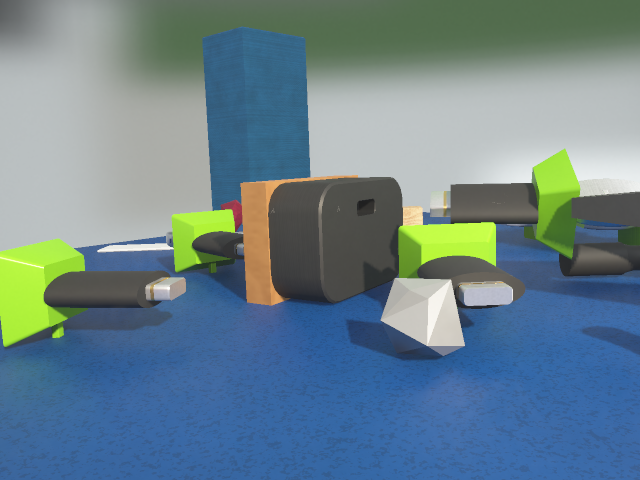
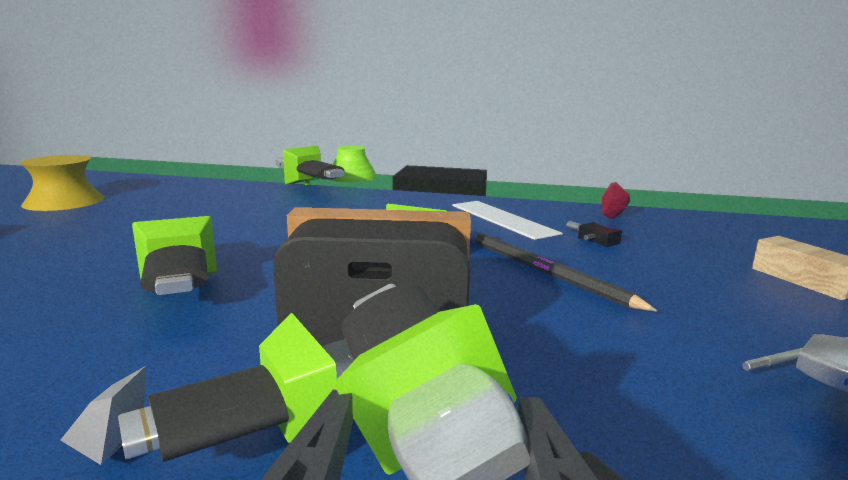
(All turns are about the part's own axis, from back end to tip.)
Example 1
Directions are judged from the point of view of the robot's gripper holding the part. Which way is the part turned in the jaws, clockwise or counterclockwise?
Counterclockwise

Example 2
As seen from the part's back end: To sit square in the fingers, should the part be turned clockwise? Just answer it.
Yes
